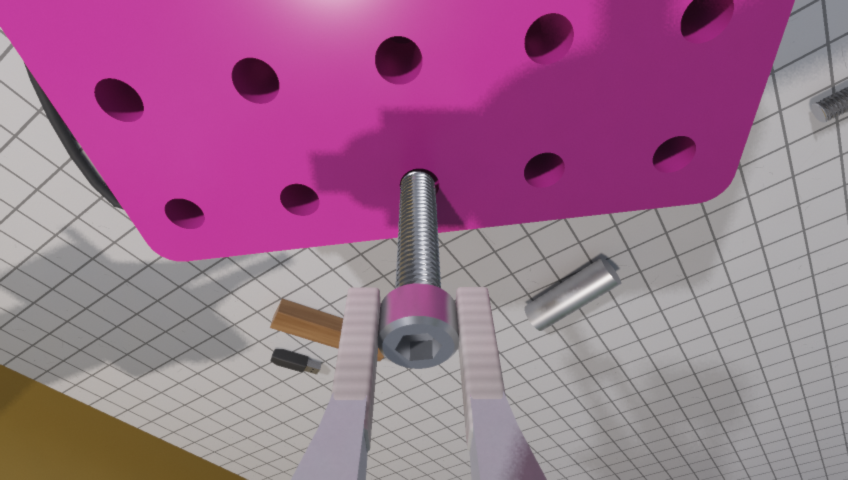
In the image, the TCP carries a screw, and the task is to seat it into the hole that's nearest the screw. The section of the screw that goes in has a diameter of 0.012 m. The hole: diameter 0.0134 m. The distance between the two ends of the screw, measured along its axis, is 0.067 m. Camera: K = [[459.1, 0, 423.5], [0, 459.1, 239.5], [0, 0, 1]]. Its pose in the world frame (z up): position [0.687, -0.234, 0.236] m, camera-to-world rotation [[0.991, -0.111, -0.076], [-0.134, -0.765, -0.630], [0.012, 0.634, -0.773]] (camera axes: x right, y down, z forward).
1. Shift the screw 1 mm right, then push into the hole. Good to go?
Yes. It's already straight, so go ahead.
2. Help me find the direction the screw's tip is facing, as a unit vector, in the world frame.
[0.00, 0.00, -1.00]
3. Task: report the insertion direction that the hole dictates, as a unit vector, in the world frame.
[0.00, 0.00, -1.00]
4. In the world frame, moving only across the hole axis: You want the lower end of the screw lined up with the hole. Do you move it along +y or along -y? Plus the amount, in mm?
0 mm
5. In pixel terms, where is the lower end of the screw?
(417, 185)
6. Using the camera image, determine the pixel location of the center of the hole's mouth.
(419, 185)
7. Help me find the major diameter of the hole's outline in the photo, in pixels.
40
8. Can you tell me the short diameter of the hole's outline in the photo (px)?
33
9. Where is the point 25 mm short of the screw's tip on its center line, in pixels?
(418, 231)
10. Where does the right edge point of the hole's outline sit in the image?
(439, 185)
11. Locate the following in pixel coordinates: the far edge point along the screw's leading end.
(417, 199)
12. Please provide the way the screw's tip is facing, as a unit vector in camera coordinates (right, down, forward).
[-0.01, -0.63, 0.77]
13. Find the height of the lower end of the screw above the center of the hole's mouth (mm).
0
